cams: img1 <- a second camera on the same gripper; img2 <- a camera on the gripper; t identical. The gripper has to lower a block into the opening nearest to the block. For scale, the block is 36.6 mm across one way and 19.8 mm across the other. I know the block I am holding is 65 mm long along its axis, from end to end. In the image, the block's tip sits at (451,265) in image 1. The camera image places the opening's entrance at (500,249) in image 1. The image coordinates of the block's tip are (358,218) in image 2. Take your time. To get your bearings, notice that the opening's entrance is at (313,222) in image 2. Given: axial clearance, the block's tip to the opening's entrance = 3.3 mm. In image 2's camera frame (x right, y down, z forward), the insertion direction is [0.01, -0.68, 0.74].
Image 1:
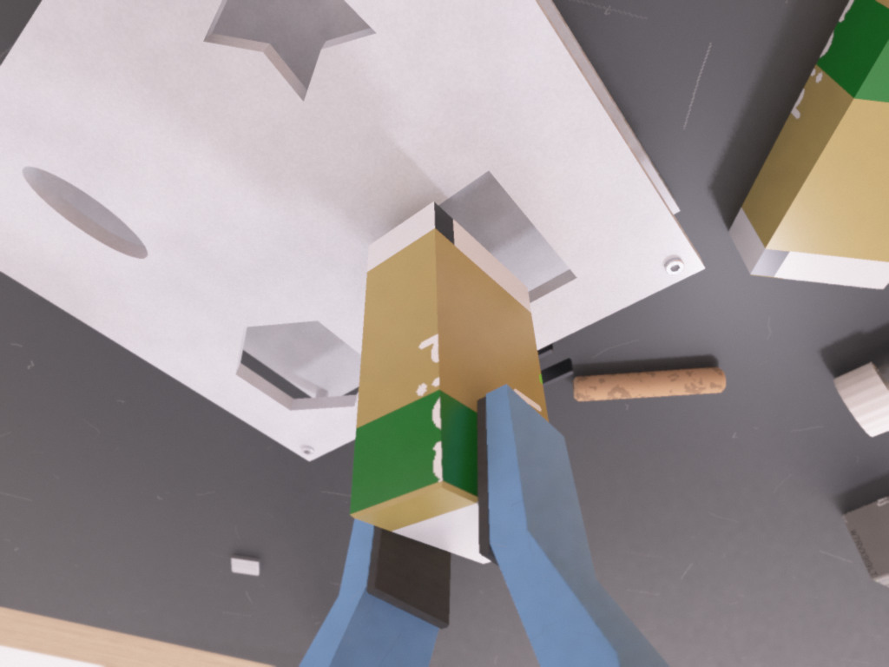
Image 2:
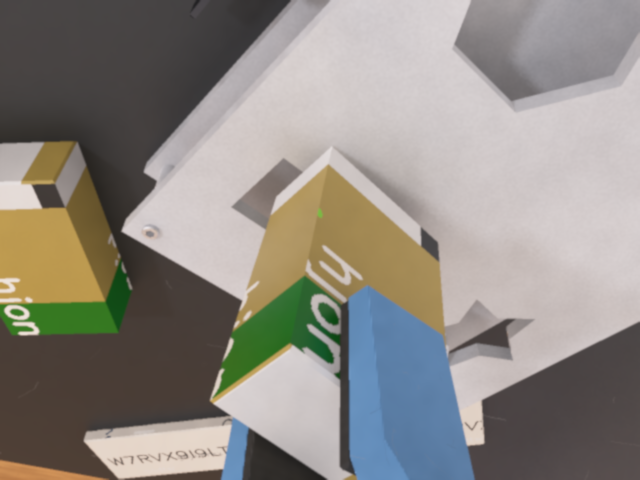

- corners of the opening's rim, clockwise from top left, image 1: (418,219), (488,170), (577,277), (509,314)
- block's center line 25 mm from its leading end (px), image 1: (456,348)
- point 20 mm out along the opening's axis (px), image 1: (501,303)
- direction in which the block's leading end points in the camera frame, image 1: [-0.03, -0.79, 0.61]
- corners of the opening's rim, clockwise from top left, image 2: (230,207), (283,157), (392,237), (338,277)
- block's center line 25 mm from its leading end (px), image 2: (350,282)
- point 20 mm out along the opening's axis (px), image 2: (311,279)
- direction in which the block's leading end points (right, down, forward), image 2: [0.11, -0.57, 0.81]
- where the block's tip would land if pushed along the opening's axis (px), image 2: (357,209)
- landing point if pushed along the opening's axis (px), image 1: (452,257)
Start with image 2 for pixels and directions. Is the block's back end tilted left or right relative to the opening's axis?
left
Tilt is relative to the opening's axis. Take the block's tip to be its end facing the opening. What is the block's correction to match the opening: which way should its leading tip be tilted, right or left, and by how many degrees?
Left, 6 degrees
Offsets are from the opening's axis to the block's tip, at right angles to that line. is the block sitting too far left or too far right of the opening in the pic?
too far right
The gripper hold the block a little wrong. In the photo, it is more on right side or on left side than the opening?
Right side
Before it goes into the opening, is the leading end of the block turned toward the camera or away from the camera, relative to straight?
away
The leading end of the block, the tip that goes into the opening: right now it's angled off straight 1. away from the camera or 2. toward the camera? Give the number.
1
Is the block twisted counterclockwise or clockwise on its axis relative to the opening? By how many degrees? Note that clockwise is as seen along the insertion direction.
0 degrees
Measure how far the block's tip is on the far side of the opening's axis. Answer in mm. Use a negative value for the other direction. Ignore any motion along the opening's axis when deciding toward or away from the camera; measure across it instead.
-4
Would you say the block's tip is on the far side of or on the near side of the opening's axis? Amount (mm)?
near side, 4 mm
